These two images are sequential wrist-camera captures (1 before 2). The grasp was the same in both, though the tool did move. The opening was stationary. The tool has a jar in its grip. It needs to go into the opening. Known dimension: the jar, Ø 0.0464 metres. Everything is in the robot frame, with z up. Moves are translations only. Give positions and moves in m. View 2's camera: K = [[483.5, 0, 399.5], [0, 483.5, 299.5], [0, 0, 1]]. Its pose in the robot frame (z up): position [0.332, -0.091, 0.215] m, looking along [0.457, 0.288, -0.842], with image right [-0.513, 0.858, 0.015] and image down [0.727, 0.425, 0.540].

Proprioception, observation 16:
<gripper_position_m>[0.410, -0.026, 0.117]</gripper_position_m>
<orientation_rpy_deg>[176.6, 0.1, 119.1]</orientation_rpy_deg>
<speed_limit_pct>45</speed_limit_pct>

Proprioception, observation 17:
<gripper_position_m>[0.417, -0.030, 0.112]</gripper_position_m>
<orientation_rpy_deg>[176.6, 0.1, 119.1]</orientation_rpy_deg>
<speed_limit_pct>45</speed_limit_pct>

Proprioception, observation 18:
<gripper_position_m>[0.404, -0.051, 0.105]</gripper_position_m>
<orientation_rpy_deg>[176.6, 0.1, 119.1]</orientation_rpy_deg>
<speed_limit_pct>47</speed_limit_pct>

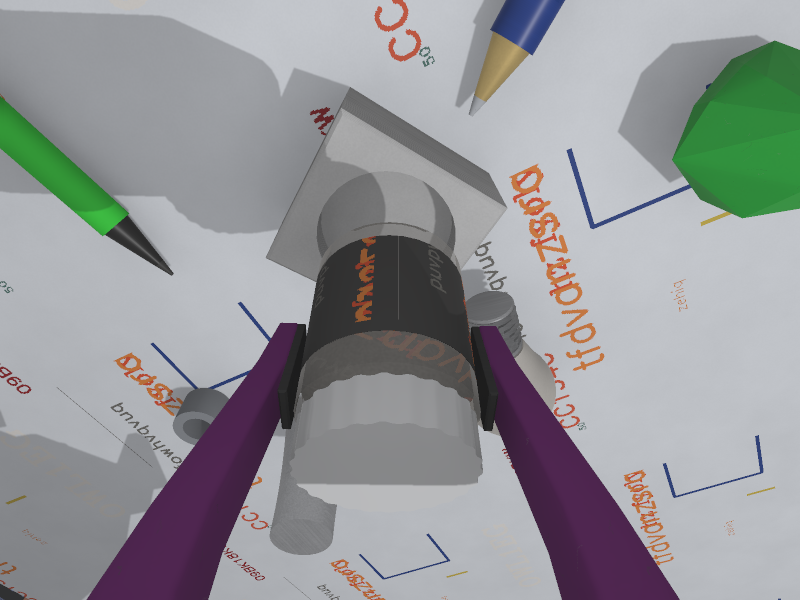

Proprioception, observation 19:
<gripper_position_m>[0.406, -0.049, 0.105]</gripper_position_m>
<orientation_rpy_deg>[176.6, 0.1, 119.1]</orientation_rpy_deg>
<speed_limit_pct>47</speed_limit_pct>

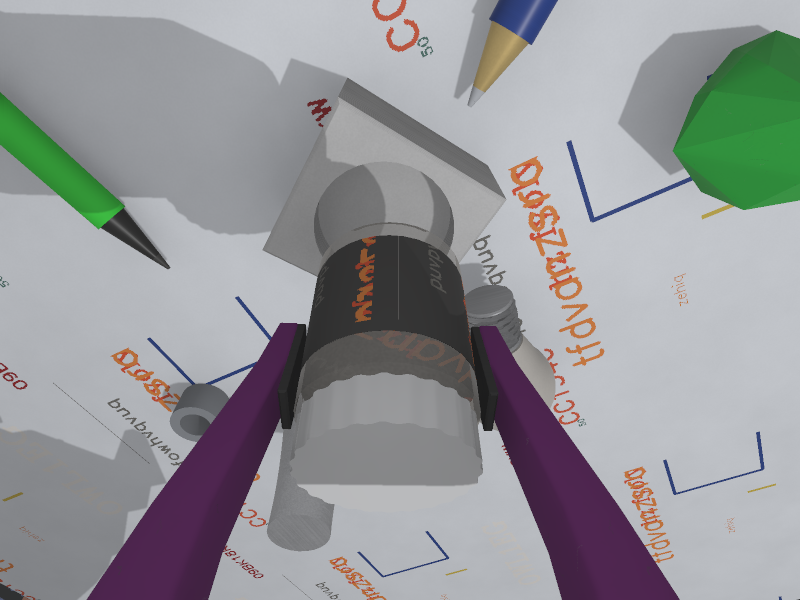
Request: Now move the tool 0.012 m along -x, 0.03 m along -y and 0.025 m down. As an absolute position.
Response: [0.394, -0.079, 0.080]
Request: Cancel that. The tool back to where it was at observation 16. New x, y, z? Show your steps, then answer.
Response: Now at [0.406, -0.049, 0.105]
Move by [0.004, 0.023, 0.012]
x: 0.406 + 0.004 = 0.410
y: -0.049 + 0.023 = -0.026
z: 0.105 + 0.012 = 0.117
Answer: [0.410, -0.026, 0.117]
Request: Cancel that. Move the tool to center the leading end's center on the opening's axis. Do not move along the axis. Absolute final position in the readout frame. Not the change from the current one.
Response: [0.406, -0.052, 0.105]
